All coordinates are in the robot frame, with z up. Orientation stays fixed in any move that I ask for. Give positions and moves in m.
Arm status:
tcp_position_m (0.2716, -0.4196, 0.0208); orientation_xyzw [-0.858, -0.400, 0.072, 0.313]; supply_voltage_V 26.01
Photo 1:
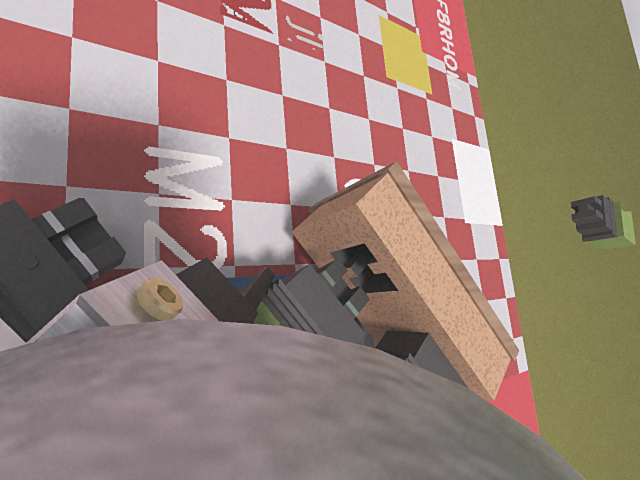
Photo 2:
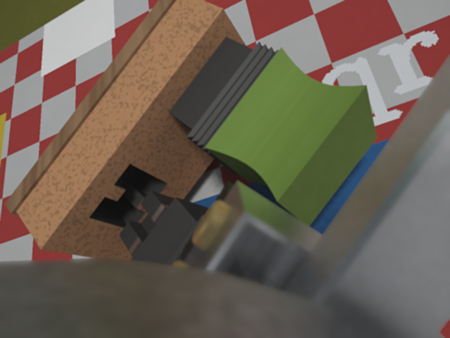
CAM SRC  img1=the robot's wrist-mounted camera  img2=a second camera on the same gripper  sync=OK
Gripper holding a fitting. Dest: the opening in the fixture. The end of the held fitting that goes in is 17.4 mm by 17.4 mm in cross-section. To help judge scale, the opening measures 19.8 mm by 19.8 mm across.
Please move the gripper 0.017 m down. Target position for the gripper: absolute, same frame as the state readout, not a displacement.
(0.2716, -0.4196, 0.0038)
